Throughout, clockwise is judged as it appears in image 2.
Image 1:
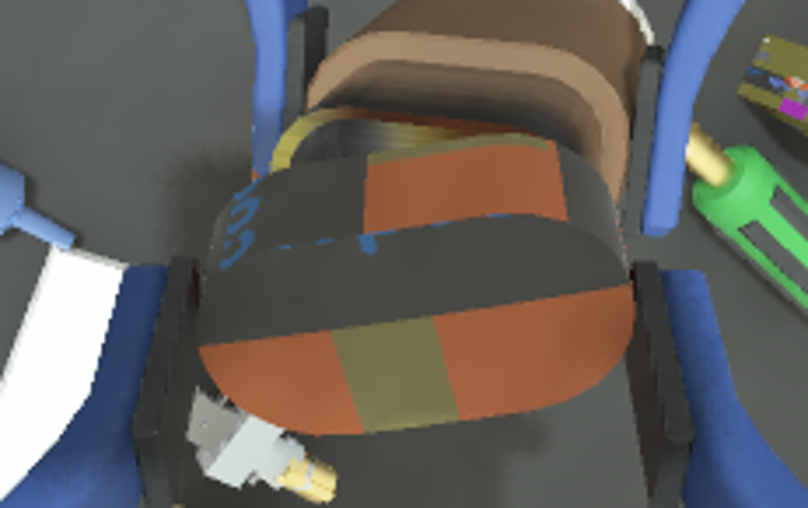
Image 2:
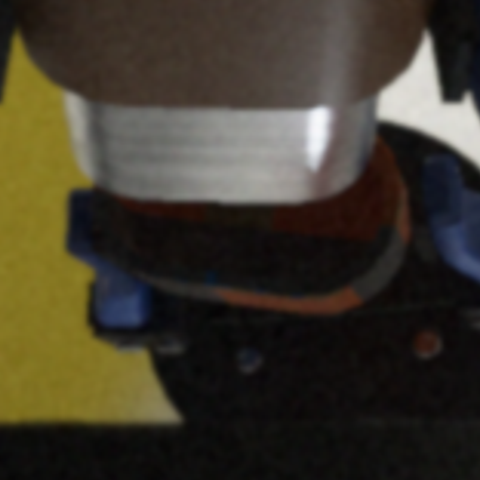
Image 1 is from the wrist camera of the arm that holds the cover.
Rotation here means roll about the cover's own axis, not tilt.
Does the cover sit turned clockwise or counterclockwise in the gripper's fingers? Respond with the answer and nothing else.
Clockwise
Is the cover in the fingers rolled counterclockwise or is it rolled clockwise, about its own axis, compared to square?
Clockwise
